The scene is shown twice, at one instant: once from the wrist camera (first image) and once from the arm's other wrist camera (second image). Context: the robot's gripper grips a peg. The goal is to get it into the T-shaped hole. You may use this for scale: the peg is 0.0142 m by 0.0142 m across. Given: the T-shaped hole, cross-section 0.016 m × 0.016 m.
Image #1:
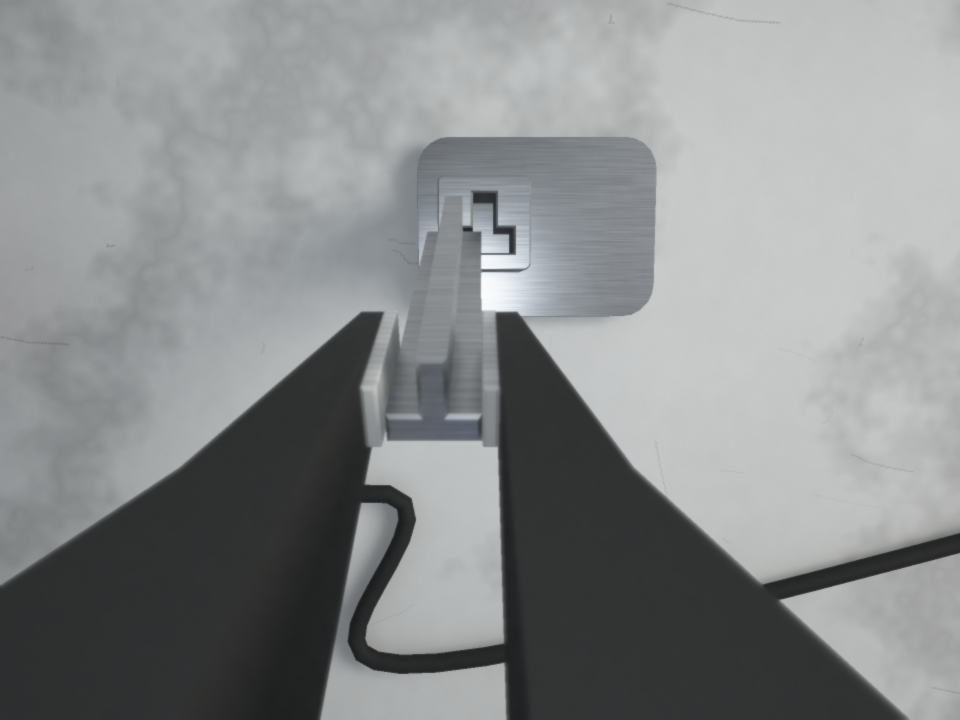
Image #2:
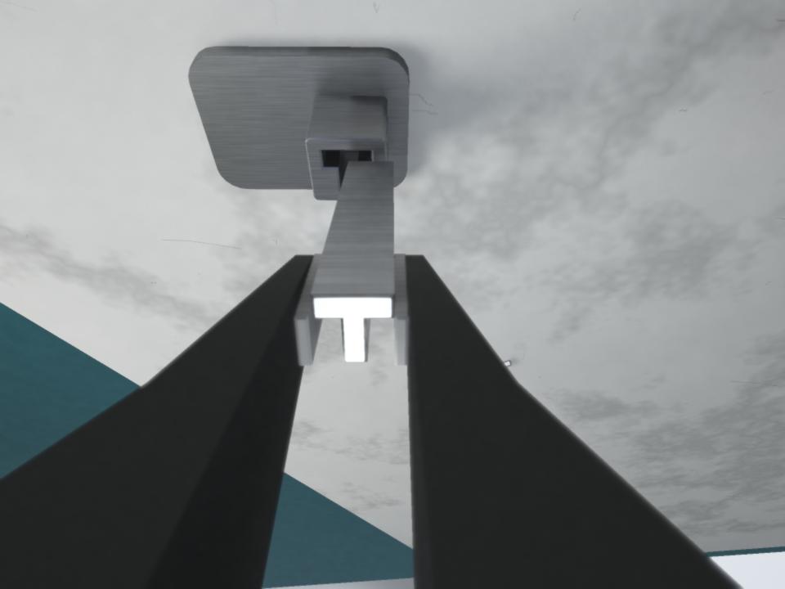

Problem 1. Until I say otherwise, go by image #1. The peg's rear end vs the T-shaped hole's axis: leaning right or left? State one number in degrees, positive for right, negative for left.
-1

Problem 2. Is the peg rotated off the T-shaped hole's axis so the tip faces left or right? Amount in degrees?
1° right

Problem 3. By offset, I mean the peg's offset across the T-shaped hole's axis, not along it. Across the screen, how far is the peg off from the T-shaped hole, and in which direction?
8.0 mm to the left

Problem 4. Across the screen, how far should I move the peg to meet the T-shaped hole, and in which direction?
8.0 mm to the right

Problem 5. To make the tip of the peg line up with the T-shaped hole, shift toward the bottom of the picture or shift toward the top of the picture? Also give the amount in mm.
0.6 mm up

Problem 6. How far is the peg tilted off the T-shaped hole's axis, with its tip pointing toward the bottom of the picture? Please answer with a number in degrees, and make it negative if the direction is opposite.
-23

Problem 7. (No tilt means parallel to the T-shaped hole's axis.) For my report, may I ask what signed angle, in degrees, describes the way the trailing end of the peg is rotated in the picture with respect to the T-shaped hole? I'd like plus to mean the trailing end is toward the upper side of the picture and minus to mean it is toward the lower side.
-23°

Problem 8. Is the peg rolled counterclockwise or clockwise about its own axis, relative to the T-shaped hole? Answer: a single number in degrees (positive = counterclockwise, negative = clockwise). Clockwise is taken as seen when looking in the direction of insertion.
0
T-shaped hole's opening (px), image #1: (484, 222)
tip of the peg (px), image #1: (454, 222)
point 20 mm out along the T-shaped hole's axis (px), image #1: (486, 214)
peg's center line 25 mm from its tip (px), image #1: (450, 254)
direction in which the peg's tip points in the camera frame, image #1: [0.00, -0.48, 0.88]
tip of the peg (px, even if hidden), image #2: (371, 182)
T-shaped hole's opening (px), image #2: (347, 171)
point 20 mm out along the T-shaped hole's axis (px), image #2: (343, 213)
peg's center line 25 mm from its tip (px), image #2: (368, 209)
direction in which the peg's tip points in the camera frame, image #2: [0.00, -0.48, 0.88]
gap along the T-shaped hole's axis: 6.1 mm
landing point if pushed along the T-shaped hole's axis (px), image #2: (372, 170)
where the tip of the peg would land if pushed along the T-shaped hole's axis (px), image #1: (454, 225)

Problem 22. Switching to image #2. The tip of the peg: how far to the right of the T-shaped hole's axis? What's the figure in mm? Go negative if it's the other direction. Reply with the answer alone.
7.9

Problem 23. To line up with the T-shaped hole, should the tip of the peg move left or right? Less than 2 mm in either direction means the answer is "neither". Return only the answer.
left

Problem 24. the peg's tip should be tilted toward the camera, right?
yes

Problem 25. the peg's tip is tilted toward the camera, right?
no
